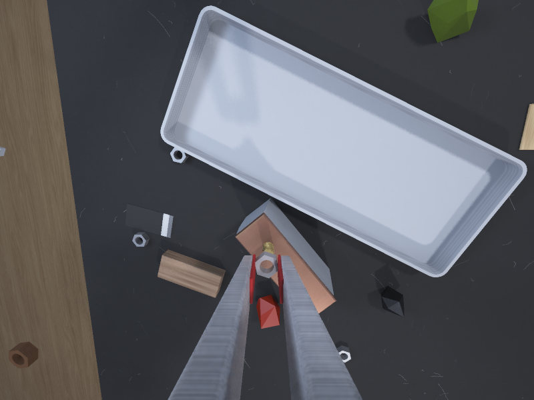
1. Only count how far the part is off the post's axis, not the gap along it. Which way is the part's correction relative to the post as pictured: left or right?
Right
